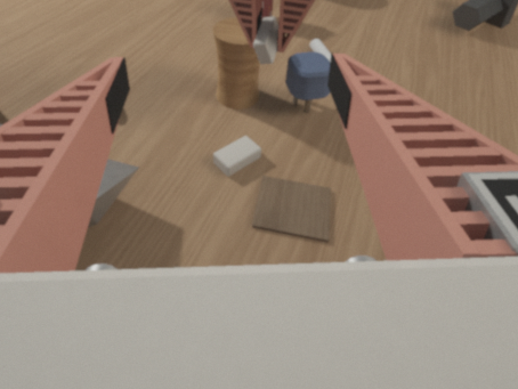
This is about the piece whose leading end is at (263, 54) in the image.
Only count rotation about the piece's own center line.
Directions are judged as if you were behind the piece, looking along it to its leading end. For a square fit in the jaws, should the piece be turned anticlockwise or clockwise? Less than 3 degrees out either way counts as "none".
Anticlockwise
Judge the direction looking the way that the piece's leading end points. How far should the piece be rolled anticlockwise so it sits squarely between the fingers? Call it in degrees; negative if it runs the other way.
18.6
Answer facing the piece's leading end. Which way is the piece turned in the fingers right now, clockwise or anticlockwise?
Anticlockwise
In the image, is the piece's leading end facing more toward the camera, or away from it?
Toward
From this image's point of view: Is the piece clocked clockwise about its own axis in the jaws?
No
